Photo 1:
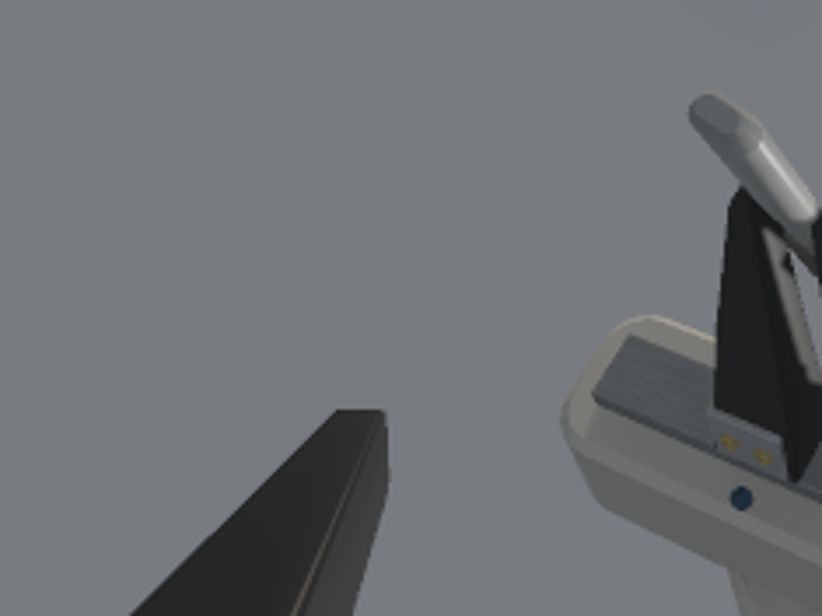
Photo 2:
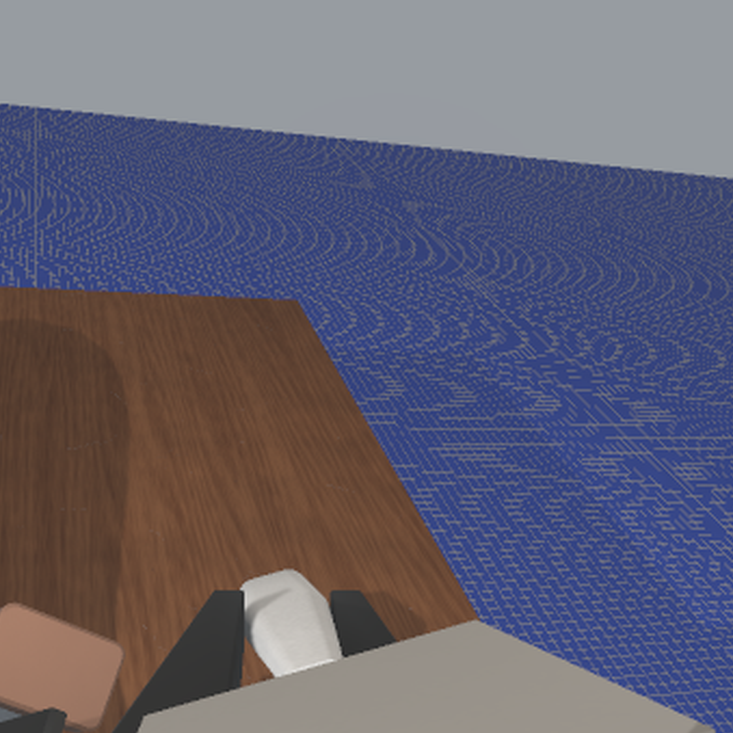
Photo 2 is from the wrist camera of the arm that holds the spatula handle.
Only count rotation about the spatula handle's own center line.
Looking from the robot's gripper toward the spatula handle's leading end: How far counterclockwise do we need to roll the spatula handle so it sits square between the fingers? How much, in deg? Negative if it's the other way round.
-15
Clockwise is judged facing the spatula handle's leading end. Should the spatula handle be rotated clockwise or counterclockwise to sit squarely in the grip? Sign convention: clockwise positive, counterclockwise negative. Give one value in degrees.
-15
